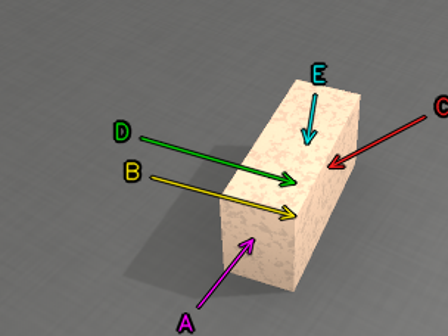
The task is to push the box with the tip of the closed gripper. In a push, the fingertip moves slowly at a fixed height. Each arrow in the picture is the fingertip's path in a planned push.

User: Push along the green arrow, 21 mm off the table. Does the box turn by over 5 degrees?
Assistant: Yes.
